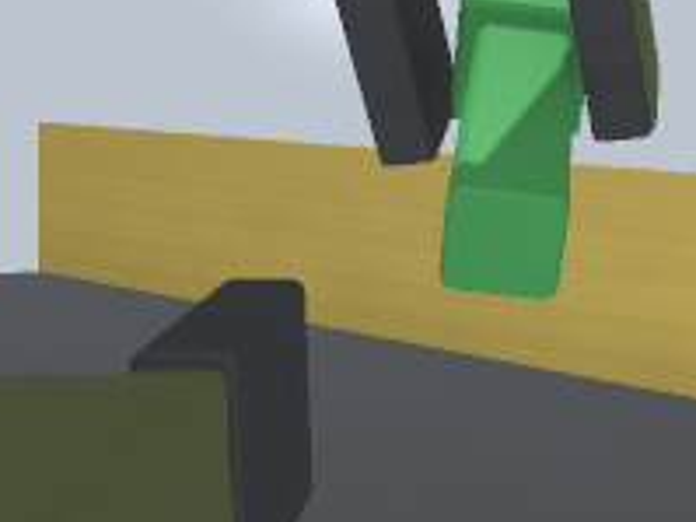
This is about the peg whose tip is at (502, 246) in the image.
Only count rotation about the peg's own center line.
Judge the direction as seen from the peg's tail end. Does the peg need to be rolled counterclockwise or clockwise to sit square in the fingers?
Clockwise
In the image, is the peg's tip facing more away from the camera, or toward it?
Toward
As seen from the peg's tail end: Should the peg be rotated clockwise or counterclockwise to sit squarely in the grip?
Clockwise
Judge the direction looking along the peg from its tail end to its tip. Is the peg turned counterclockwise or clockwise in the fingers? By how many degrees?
Counterclockwise, 18 deg
